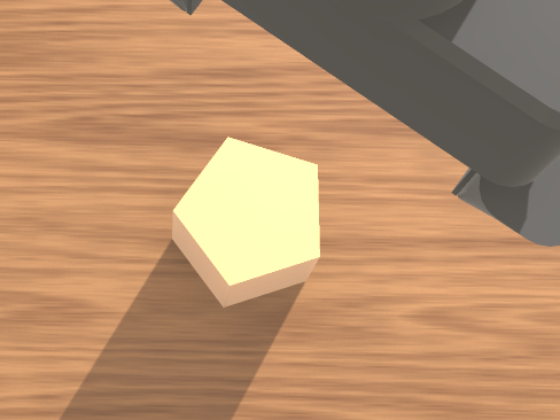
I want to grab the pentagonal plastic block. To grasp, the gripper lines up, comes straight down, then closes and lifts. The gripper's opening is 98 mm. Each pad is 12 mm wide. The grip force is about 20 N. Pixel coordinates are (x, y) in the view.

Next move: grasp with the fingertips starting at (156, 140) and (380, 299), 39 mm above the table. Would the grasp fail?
No.
